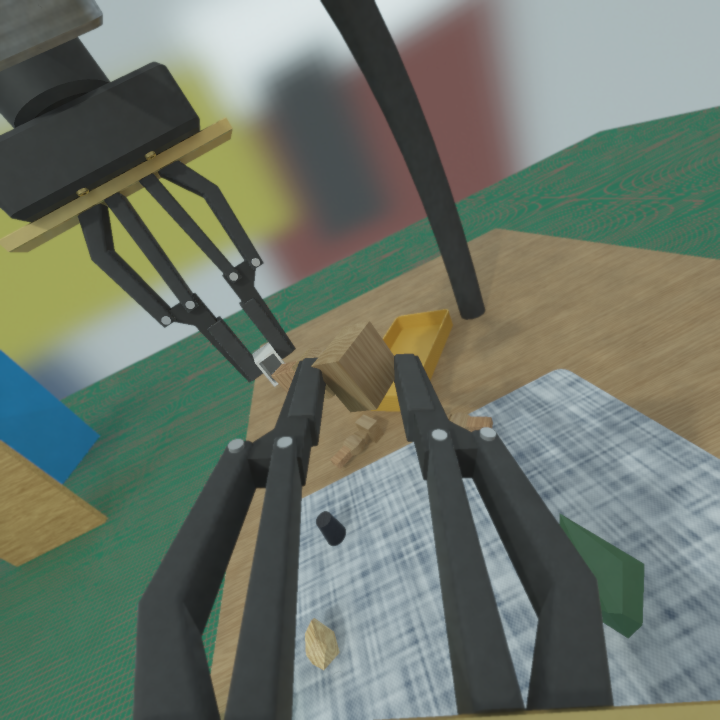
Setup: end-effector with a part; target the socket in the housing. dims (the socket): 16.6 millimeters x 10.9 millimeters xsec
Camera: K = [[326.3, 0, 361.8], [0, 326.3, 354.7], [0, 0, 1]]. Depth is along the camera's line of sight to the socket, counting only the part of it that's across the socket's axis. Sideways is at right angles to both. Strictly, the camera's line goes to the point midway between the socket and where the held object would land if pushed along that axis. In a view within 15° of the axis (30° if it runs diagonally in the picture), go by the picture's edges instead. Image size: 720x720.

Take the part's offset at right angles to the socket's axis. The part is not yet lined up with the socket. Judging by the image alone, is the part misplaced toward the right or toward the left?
Toward the right
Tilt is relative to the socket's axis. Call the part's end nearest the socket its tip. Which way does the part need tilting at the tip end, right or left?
Right
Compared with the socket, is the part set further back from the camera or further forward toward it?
Further back
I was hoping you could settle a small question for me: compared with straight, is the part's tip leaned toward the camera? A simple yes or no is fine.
No
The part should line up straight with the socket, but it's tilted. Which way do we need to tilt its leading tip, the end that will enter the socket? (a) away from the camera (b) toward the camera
b
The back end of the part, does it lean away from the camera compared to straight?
No
